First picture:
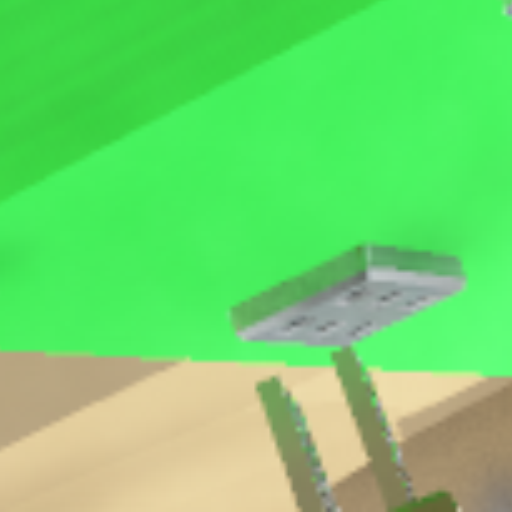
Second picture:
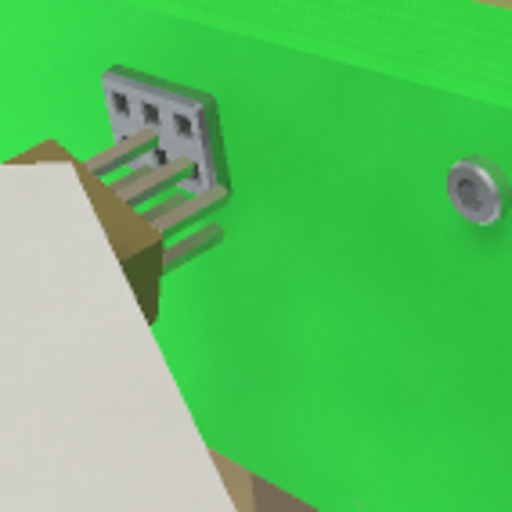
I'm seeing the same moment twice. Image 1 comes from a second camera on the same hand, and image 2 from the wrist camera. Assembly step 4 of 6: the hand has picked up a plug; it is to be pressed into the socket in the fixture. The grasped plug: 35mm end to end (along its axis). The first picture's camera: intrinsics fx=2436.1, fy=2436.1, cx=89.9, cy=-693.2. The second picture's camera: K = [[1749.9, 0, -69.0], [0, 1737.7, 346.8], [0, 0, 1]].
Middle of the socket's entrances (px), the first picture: (357, 315)
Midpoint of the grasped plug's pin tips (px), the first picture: (314, 379)
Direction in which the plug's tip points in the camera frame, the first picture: [-0.32, -0.76, 0.56]
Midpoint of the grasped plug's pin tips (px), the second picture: (186, 183)
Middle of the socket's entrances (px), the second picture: (155, 137)
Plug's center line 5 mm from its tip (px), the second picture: (128, 215)
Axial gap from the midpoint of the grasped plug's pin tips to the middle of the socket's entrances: 3 mm
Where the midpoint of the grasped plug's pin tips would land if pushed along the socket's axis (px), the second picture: (223, 163)
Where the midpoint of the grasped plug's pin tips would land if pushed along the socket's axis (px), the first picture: (289, 307)
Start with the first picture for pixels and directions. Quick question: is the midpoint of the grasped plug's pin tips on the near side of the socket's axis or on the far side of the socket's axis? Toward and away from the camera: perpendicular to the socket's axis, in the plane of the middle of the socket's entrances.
Near side
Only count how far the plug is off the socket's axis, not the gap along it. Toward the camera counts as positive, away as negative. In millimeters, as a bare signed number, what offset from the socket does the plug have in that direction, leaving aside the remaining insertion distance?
7
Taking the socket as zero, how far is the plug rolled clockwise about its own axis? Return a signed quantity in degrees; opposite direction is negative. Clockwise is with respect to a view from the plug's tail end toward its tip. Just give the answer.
22
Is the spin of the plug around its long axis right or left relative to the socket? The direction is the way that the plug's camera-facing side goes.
Right
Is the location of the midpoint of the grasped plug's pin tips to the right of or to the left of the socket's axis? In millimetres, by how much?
Left, 3 mm
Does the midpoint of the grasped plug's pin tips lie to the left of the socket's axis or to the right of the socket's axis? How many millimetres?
Left, 3 mm
